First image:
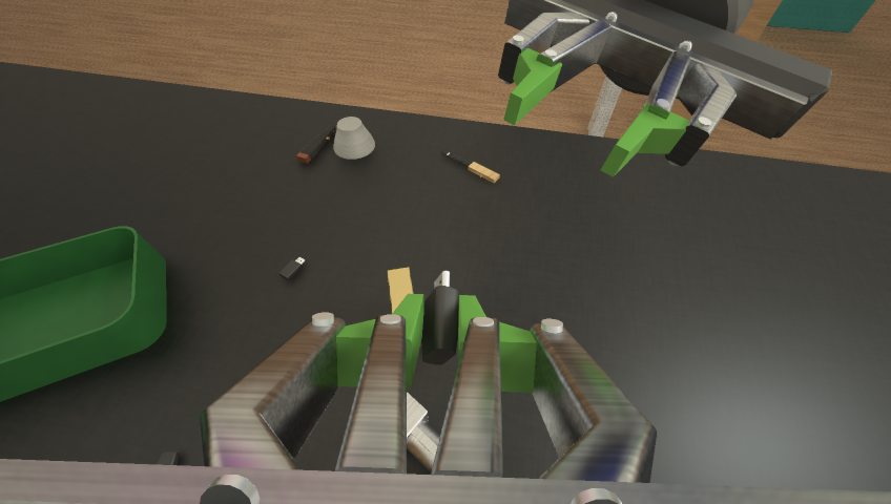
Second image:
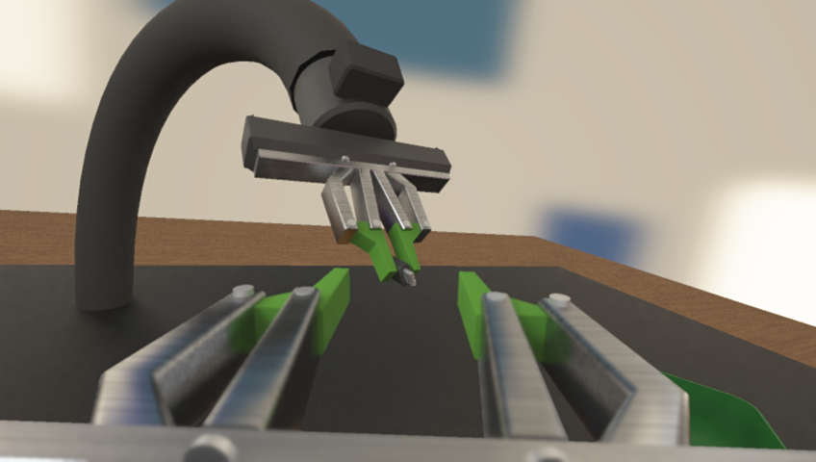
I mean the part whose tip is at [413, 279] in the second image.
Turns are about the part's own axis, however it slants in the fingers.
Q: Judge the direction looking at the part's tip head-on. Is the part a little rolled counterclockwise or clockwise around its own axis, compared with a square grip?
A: Counterclockwise
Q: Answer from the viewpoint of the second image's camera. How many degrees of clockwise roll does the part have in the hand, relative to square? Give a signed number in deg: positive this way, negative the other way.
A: -23.9
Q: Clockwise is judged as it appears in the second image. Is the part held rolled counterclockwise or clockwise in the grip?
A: Counterclockwise
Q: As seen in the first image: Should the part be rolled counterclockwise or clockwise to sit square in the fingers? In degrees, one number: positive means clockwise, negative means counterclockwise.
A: -23.9
